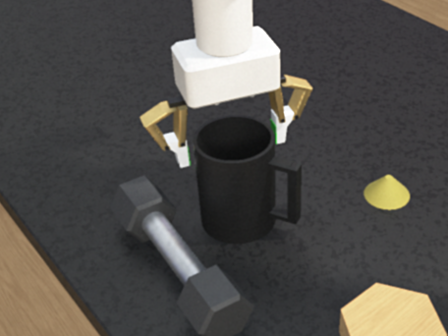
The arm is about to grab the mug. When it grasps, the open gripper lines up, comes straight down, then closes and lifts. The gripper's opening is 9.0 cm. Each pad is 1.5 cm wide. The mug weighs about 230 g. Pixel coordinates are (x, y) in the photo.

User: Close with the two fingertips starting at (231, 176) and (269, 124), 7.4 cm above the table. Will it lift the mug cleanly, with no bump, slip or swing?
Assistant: No
